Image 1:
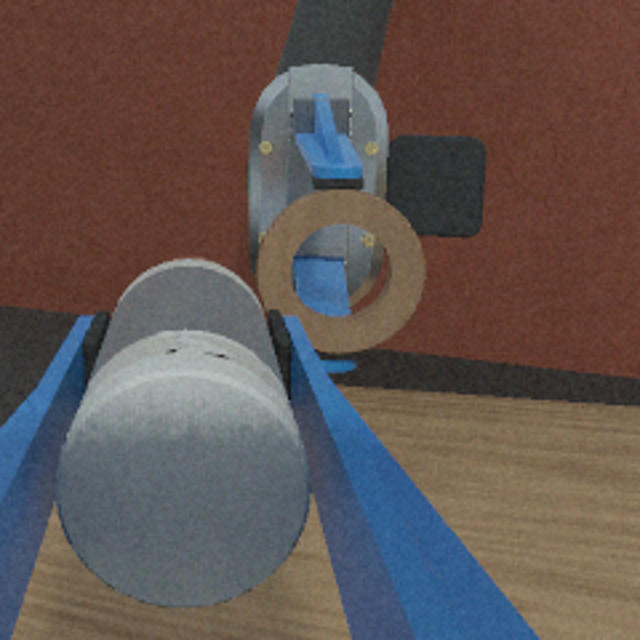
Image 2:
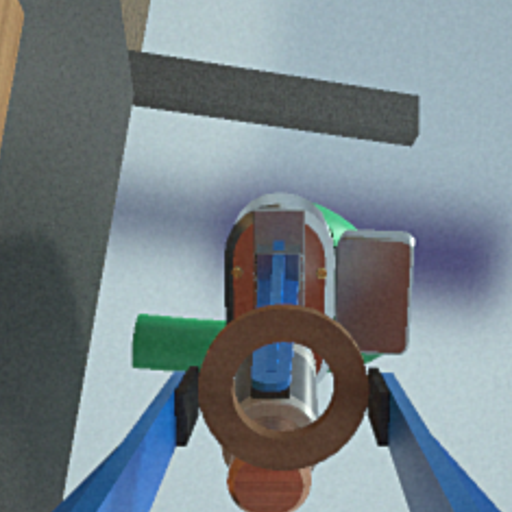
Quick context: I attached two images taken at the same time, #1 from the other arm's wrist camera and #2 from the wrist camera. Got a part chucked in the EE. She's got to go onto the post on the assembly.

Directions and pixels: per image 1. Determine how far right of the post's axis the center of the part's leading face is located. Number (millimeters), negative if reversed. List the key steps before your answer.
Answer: Leading end at (340, 273), post at (189, 305)
Gap along the axis ≈ 12.0 mm
Pushed straight on, it lands at (350, 287)
Its miss has a component of 158.3 px right
Scale that way ≈ 4.98 px/mm
Offset = 158.3 / 4.98 = 31.8 mm
So: 31.8

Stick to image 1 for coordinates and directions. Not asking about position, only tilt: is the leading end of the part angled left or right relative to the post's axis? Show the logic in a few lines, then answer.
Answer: Leading end at (340, 273)
10 mm back along its center line: (335, 263)
If it were straight, that would be at (333, 263)
The difference has a component of 2.6 px right
At about 4.42 px/mm, that's 2.6 / 4.42 = 0.6 mm
Its rear end leans asin(0.6 / 10) = 3° that way, so its leading end points left
So: left
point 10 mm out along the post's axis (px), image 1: (190, 293)
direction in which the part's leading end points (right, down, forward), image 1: [-0.05, 0.17, -0.98]
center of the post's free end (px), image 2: (268, 486)
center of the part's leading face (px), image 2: (283, 384)
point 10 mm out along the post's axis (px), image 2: (267, 509)
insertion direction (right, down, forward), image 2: [-0.03, -0.27, 0.96]
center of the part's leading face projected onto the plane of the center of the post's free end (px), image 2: (284, 363)
